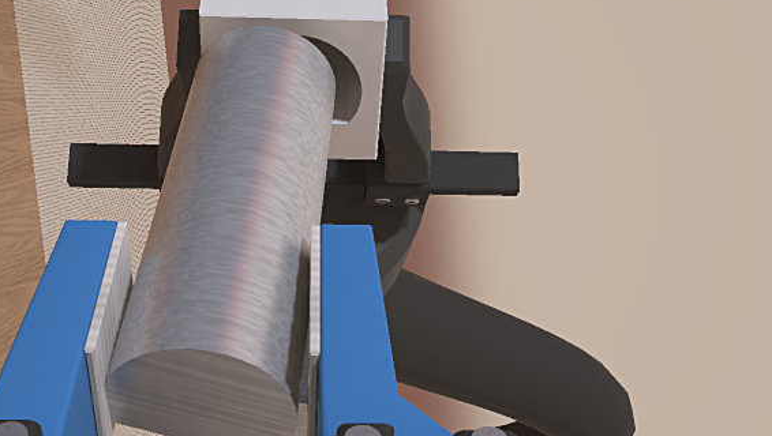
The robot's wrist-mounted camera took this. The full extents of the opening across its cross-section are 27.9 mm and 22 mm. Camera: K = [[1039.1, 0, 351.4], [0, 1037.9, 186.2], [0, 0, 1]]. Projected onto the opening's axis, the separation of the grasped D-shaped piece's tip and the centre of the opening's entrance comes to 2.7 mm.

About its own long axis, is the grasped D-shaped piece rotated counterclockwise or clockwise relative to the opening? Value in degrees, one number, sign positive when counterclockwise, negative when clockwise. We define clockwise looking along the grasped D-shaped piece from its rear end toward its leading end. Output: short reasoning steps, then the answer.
Across its leading end, its midline runs from (198, 63) to (331, 106)
Matched to the opening, that would run from (196, 80) to (335, 89)
So it's rolled about 18° clockwise
So: -18

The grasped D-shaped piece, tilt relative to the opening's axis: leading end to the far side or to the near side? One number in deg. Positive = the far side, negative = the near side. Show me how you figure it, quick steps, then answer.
If it were straight, the grasped D-shaped piece would be seen about 37° from end-on
It's seen about 37° from end-on
Its rear end leans 37 - 37 = 0°
So: 0

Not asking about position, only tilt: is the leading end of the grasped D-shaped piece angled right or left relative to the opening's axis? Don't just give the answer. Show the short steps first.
Leading end at (265, 84)
50 mm back along its center line: (229, 267)
If it were straight, that would be at (252, 271)
The difference has a component of 24.1 px left
At about 6.2 px/mm, that's 24.1 / 6.2 = 3.9 mm
Its rear end leans asin(3.9 / 50) = 4° that way, so its leading end points right
So: Right

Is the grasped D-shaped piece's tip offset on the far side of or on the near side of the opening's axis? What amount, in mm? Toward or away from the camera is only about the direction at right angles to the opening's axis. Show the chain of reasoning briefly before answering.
Leading end at (265, 84), opening at (293, 92)
Gap along the axis ≈ 2.7 mm
Pushed straight in, it lands at (266, 76)
Its miss has a component of 13.8 px to the near side
Scale that way ≈ 3.99 px/mm
Offset = 13.8 / 3.99 = 3.5 mm
So: Near side, 3.5 mm
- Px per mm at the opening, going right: 5.0
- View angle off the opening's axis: 37°
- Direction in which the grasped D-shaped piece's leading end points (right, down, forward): [0.06, -0.66, 0.74]
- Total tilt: 4°
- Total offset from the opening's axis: 6.5 mm
